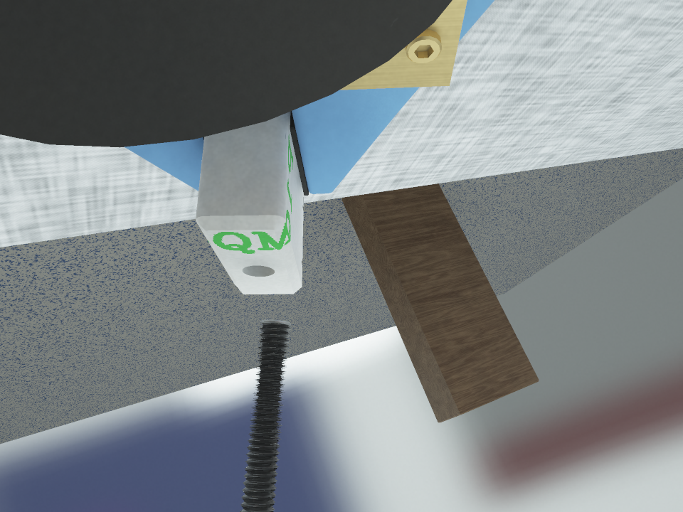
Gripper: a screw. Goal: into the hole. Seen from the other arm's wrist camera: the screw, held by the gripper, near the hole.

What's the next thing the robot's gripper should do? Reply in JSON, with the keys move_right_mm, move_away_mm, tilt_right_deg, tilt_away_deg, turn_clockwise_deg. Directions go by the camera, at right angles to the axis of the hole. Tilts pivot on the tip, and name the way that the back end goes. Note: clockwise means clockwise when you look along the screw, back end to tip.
{"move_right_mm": -3.8, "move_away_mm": 0.0, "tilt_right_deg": 3, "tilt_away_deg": -8, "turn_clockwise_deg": 0}
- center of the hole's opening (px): (258,271)
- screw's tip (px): (275,321)
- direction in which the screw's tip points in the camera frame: [0.07, -0.96, 0.26]
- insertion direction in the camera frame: [-0.01, -0.92, 0.38]
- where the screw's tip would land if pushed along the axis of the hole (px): (277,272)
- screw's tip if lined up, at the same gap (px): (255,321)
